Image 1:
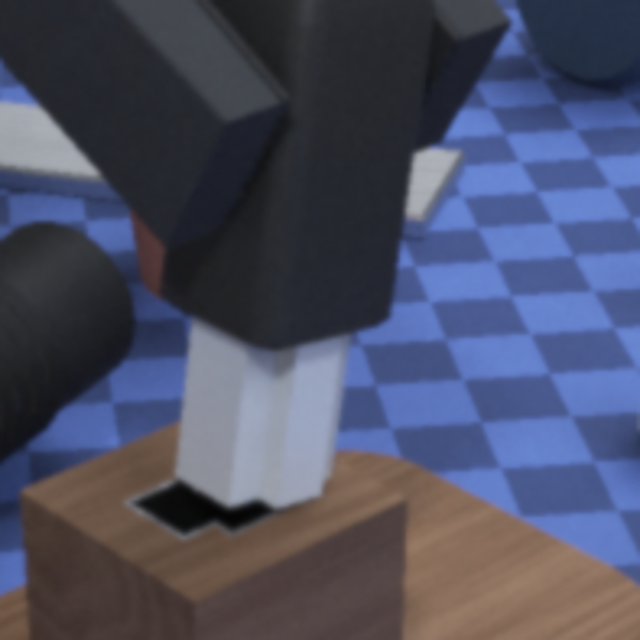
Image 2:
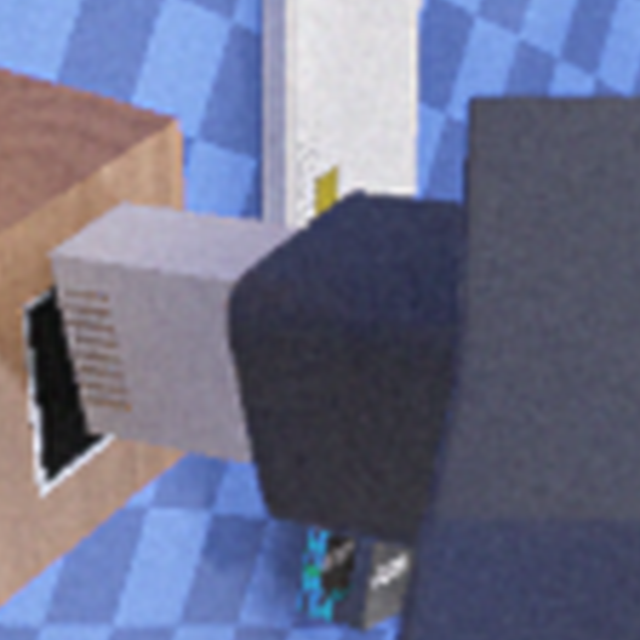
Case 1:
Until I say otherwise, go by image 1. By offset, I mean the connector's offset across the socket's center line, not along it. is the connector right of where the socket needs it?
yes
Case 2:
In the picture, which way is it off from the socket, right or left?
right
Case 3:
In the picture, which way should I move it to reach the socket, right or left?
left
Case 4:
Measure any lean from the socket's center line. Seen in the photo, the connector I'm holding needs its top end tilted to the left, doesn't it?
Yes
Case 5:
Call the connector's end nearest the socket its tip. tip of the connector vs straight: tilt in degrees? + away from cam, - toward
-6°
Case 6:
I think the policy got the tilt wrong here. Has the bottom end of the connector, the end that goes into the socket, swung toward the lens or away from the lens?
toward
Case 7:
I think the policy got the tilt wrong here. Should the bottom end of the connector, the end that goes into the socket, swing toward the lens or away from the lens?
away
